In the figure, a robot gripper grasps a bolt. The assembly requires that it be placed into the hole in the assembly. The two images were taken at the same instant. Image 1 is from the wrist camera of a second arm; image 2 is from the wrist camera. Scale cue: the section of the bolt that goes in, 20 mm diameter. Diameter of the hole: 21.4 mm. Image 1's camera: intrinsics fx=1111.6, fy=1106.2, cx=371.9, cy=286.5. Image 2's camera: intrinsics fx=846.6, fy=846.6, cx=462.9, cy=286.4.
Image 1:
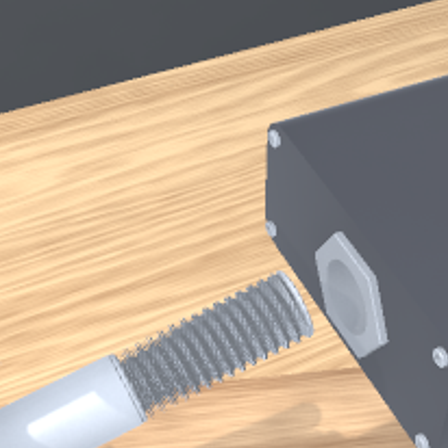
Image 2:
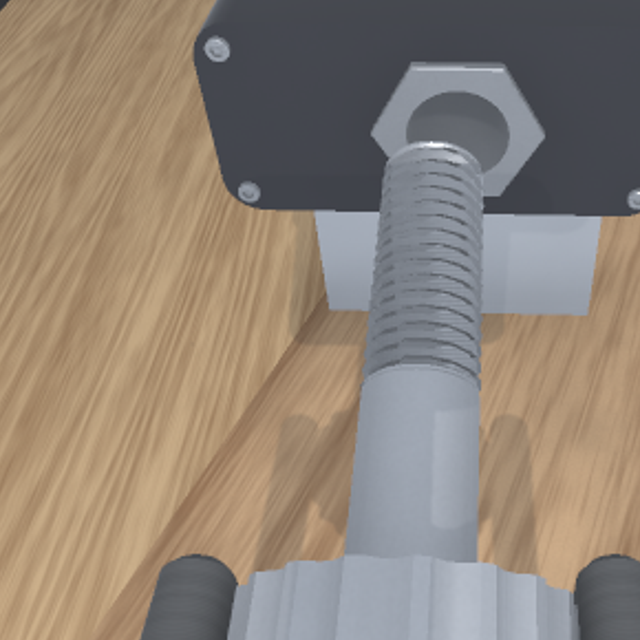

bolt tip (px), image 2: (433, 173)
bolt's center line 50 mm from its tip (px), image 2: (420, 403)
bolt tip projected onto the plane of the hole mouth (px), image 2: (437, 137)
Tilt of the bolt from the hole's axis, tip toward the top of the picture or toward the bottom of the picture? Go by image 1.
up
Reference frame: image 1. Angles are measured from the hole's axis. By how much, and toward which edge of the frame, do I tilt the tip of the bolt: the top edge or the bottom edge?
7° toward the bottom edge
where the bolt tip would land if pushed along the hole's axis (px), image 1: (338, 287)
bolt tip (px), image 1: (297, 302)
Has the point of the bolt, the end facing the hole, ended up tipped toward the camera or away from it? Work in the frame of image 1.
Toward the camera
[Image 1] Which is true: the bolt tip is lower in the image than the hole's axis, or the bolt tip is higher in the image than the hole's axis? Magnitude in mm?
higher, 3.2 mm
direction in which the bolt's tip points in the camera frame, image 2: [0.03, -0.83, 0.56]
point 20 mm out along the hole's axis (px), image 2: (454, 196)
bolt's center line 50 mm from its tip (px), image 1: (121, 391)
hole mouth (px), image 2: (457, 136)
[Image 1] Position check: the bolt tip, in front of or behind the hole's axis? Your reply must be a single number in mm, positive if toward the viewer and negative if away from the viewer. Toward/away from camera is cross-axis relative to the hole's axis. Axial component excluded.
-2.8
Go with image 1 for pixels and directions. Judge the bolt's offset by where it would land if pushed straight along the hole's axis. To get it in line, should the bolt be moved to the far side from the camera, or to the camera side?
To the camera side, 2.8 mm.
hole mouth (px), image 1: (346, 297)
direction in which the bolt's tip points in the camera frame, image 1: [0.86, -0.44, 0.24]
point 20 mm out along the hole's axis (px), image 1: (277, 322)
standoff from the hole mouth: 12.3 mm
